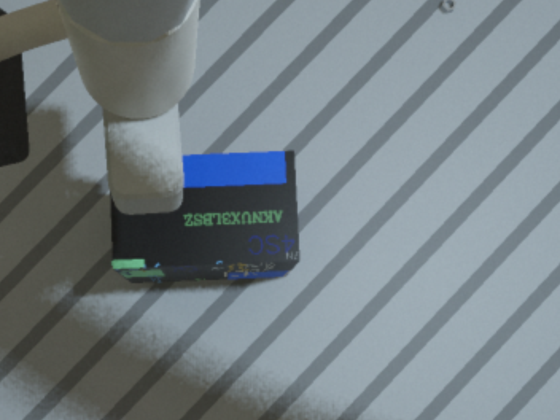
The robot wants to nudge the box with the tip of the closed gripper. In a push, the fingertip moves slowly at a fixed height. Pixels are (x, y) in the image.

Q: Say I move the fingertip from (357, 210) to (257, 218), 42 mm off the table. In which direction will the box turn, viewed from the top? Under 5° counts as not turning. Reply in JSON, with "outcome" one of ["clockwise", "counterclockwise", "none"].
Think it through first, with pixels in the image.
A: In the image, it goes mostly left.
The center of mass is at (205, 222).
The push's line passes through the center of mass.
Pushing left, through the center of mass, slides it with almost no turn.
Answer: {"outcome": "none"}
